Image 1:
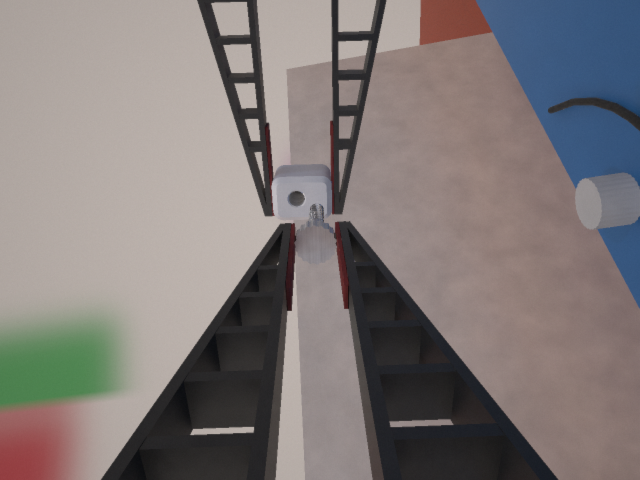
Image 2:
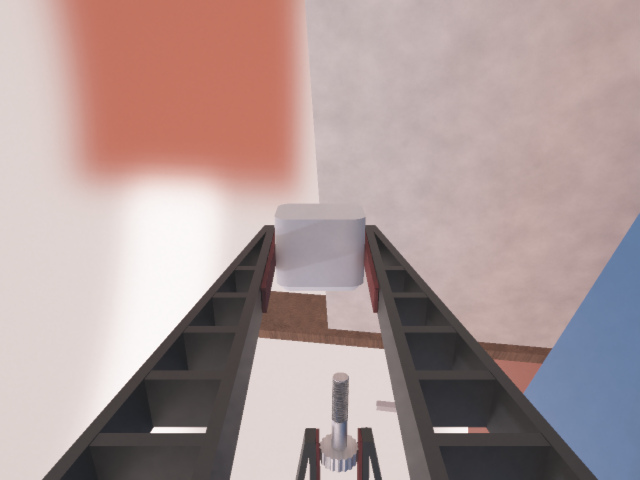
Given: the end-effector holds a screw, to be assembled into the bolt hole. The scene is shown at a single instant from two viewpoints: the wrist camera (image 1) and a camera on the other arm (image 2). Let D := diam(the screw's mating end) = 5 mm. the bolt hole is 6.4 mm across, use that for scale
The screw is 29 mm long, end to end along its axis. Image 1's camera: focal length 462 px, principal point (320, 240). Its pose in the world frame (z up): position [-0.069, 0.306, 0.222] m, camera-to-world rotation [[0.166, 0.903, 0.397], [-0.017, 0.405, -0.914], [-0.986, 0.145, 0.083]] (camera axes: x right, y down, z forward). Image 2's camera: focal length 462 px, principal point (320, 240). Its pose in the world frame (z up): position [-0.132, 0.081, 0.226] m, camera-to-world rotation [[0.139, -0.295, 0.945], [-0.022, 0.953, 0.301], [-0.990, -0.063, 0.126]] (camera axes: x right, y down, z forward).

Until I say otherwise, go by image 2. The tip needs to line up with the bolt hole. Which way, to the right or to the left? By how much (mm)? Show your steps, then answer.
Tip at (340, 376), bolt hole at (312, 281)
Gap along the axis ≈ 27.7 mm
Pushed straight in, it lands at (342, 288)
Its miss has a component of 29.5 px to the right
Scale that way ≈ 3.59 px/mm
Offset = 29.5 / 3.59 = 8.2 mm
So: Left, 8.2 mm
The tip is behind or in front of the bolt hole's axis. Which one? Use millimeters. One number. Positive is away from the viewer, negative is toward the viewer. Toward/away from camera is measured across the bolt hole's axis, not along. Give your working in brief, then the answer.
Image 2: tip at (340, 376), bolt hole at (312, 281)
Image 1: tip at (316, 209), bolt hole at (296, 199)
Let g be the gap along the axis, d the offset away from image 2's camera, and s the offset to the right in image 2
s ≈ 8.2 mm
In image 2 it looks 27.6 mm out along the axis: 0.92 g - 0.38 d + 0.01 s = 27.6
In image 1 it looks 2.7 mm out along the axis: 0.32 g + 0.93 d - 0.17 s = 2.7
Solving: g = 27.8 mm, d = -5.2 mm
So: -5.2
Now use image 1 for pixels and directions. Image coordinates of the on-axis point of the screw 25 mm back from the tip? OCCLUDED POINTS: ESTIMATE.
(315, 239)
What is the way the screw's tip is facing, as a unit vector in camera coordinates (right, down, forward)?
[0.00, -0.40, 0.92]
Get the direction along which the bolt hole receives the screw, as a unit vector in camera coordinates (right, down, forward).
[-0.01, -0.40, 0.92]
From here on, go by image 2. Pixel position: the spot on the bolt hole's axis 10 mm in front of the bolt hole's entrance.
(312, 313)
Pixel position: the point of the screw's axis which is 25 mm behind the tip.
(338, 447)
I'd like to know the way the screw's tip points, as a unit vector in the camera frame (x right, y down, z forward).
[0.01, -0.95, -0.30]
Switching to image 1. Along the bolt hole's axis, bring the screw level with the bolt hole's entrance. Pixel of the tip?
(316, 185)
